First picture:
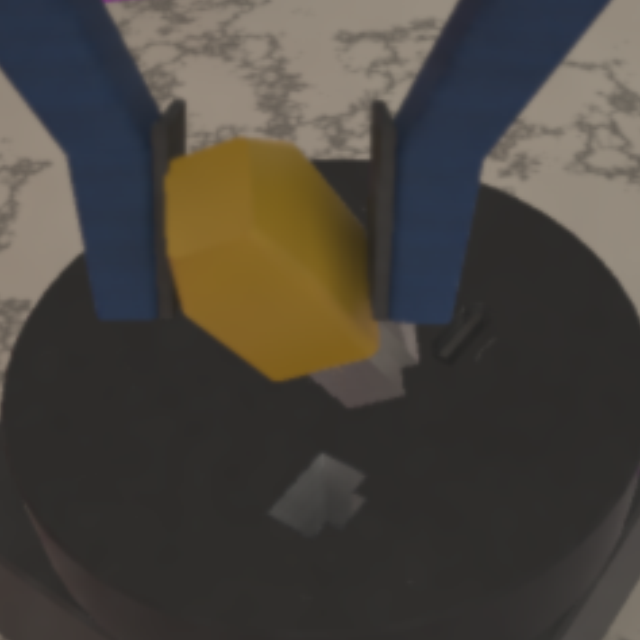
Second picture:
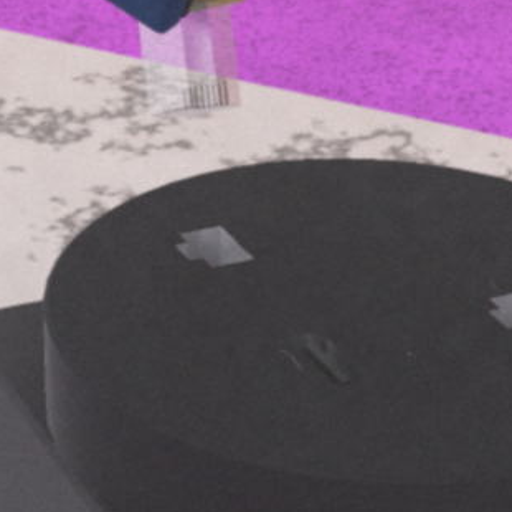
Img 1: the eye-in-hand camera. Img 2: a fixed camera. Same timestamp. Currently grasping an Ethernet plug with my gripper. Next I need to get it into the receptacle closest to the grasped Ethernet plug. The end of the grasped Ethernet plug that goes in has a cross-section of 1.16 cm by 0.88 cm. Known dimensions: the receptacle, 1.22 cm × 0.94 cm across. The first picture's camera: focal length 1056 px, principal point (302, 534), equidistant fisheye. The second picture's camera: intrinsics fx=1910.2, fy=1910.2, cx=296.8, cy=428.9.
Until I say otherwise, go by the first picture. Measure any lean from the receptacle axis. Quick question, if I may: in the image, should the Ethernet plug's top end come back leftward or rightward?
It should come back 21° rightward.

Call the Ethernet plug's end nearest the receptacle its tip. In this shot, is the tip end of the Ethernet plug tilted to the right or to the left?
It's tilted to the right.

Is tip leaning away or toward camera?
away

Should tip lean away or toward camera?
toward

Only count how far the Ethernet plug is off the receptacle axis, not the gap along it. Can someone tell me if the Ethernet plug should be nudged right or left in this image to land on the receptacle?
It should be nudged left.

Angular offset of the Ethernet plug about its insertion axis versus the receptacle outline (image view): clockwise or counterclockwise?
counterclockwise

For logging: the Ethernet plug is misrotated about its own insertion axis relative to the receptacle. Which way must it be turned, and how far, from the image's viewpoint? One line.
clockwise 36 degrees
